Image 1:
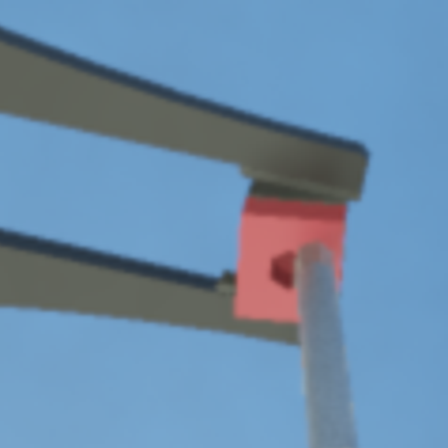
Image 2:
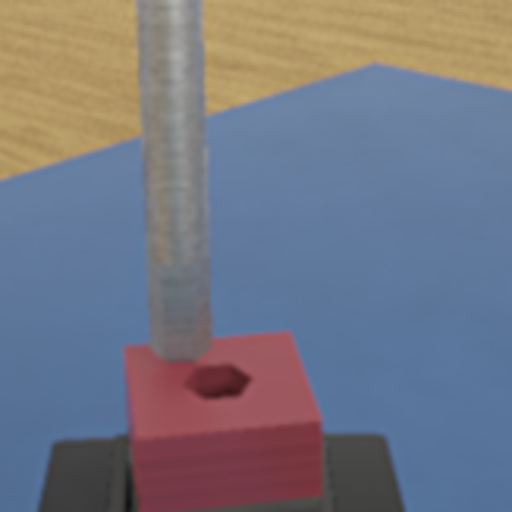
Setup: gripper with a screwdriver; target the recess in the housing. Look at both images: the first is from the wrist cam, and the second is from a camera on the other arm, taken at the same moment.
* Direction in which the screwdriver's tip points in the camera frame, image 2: [0.02, 0.96, 0.27]
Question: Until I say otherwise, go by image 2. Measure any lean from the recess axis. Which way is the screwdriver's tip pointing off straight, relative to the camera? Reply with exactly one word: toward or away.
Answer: toward
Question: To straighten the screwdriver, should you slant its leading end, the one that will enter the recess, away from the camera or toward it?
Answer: away
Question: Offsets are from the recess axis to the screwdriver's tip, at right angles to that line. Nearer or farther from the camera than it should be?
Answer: farther
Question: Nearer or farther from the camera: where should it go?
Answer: nearer
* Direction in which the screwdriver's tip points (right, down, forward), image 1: [-0.08, -0.37, 0.93]
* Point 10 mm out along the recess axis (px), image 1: (284, 294)
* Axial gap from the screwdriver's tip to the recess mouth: 0.1 cm
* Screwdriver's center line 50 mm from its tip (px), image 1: (328, 403)
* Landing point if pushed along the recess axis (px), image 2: (181, 363)
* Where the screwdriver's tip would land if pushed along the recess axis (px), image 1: (314, 253)
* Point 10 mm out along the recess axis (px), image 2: (216, 286)
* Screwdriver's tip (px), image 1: (313, 256)
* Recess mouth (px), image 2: (218, 381)
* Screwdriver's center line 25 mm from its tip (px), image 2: (172, 96)
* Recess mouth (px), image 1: (289, 270)
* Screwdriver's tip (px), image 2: (181, 351)
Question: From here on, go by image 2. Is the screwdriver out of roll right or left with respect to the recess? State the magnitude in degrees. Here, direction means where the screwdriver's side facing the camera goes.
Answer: Left, 7.5°
